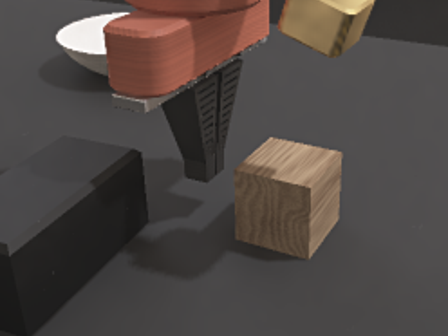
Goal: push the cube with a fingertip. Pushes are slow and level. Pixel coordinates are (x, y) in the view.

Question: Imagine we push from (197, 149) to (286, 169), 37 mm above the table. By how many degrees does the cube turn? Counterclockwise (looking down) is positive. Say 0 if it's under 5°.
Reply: 0
